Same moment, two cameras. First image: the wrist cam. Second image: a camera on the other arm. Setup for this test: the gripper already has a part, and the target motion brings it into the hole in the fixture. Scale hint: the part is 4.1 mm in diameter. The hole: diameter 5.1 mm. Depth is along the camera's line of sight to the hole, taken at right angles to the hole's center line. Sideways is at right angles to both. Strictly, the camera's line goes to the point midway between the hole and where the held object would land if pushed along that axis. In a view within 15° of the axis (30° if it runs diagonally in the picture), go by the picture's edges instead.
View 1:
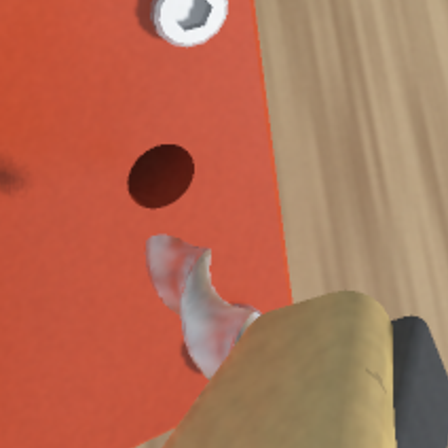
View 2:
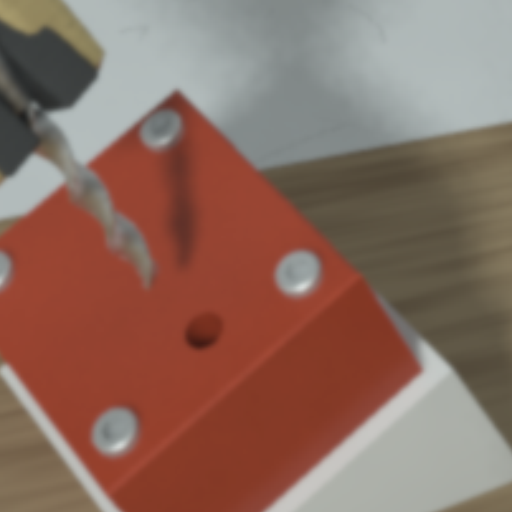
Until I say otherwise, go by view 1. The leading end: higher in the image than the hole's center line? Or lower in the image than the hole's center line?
lower
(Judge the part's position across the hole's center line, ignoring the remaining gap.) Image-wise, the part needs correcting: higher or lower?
Higher
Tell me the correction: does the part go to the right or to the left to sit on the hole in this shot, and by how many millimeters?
To the right, 2 millimeters
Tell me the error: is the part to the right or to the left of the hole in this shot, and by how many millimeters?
To the left, 2 millimeters
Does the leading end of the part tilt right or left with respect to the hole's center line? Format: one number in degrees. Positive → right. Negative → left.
1
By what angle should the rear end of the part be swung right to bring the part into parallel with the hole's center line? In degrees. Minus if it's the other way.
1
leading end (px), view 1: [171, 250]
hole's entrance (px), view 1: [161, 176]
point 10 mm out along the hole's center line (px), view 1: [194, 219]
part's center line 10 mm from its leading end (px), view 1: [208, 309]
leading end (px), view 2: [150, 275]
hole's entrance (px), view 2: [203, 330]
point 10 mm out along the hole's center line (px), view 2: [170, 287]
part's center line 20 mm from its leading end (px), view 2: [77, 180]
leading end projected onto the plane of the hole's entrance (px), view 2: [189, 325]
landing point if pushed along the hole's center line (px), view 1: [135, 196]
